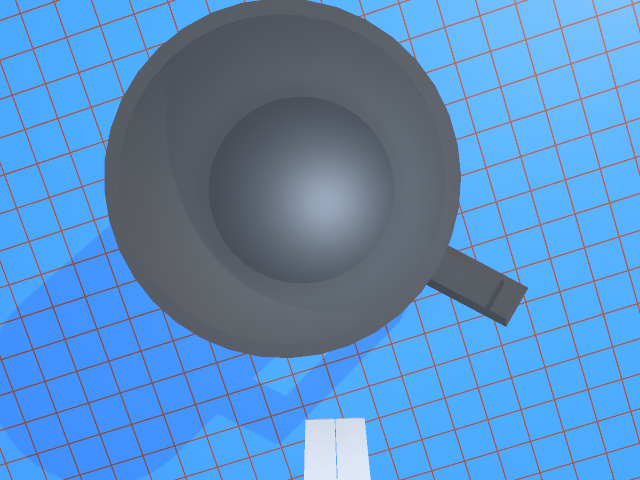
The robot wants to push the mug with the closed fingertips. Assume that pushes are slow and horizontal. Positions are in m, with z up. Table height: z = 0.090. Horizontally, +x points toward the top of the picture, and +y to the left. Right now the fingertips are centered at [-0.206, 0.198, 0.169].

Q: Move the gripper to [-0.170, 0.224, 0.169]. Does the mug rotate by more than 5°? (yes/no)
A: yes
